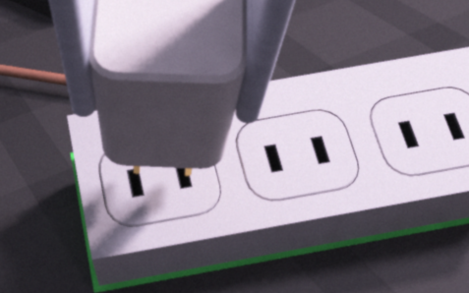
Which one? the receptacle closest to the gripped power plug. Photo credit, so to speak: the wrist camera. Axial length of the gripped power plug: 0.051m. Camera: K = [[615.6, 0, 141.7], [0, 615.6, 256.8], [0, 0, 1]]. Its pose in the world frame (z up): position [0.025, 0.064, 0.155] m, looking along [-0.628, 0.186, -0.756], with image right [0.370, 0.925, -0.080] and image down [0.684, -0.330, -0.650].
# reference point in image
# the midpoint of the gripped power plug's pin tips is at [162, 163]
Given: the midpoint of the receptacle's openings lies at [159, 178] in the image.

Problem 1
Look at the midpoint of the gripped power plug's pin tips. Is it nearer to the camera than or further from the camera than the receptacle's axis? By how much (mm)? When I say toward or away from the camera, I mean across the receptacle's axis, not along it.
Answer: 0.3 mm further
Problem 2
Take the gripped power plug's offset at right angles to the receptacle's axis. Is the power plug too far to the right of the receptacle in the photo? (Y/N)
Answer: Y
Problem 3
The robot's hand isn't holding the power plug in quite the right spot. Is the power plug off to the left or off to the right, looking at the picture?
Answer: It's off to the right.
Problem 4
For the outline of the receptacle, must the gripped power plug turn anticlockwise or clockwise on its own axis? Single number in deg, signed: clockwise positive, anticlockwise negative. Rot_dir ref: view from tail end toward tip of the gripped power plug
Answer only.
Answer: -14
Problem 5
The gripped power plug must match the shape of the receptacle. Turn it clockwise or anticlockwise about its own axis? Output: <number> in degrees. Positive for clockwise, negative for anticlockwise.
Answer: -14
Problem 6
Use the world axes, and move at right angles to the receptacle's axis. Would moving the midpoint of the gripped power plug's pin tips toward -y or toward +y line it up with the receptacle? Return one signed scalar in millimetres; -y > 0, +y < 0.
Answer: 0.8
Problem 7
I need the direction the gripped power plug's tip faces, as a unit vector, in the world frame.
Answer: [-0.37, 0.08, -0.93]
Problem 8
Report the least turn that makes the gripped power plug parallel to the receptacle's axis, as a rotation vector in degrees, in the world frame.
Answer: [0, 0, 0]
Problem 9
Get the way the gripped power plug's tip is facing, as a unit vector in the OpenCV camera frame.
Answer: [0.01, 0.33, 0.95]
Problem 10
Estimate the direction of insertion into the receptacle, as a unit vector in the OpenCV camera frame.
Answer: [0.01, 0.33, 0.95]
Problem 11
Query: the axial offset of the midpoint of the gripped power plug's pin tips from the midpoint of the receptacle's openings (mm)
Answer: 7.8
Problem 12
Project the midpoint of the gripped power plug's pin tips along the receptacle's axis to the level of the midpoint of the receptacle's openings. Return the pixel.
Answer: [162, 177]
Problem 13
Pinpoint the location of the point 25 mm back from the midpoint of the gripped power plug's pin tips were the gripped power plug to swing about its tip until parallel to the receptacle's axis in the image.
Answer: [165, 107]
